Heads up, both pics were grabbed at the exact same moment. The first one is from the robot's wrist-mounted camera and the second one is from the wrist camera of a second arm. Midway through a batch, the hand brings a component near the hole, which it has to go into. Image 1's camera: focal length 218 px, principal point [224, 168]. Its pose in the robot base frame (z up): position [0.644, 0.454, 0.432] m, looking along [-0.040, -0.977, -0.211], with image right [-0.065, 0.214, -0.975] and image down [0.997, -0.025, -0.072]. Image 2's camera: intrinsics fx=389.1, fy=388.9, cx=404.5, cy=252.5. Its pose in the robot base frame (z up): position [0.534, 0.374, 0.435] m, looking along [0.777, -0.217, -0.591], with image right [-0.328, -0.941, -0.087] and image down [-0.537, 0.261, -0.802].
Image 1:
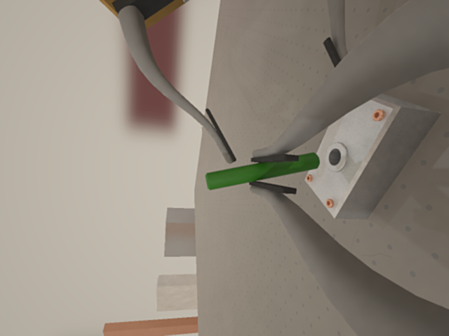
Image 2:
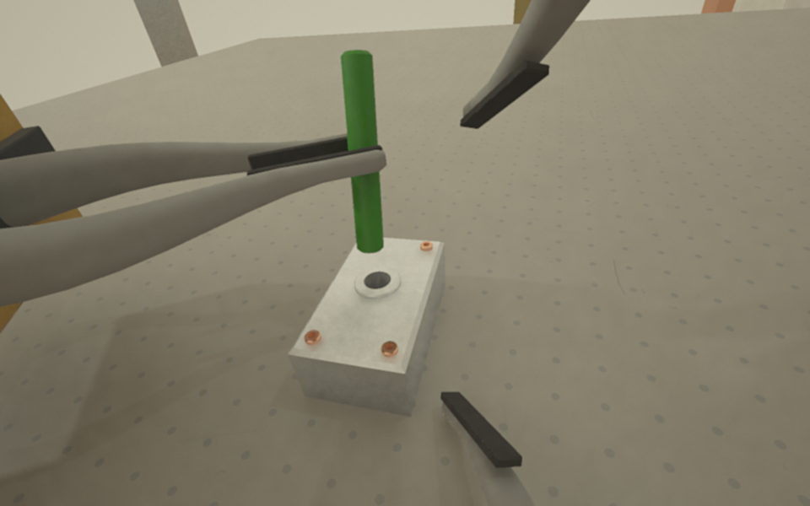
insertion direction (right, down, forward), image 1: [0.97, 0.07, 0.21]
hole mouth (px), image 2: [377, 280]
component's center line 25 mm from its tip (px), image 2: [364, 169]
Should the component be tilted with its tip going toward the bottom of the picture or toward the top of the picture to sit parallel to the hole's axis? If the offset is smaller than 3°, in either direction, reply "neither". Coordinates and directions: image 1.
down
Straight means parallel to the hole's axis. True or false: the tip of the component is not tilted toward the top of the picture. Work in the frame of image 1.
False
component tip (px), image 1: [316, 160]
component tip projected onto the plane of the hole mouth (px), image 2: [375, 275]
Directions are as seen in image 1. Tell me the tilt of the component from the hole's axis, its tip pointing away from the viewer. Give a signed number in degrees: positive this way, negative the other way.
-6
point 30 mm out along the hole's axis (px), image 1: [280, 151]
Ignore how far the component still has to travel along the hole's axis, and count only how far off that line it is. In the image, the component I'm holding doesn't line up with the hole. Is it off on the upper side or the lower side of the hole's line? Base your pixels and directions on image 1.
lower
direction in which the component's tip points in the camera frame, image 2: [0.04, 0.94, 0.34]
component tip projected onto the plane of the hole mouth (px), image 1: [334, 161]
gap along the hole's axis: 10.5 mm
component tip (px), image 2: [370, 250]
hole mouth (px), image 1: [334, 157]
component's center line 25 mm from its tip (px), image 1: [268, 169]
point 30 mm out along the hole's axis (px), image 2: [363, 198]
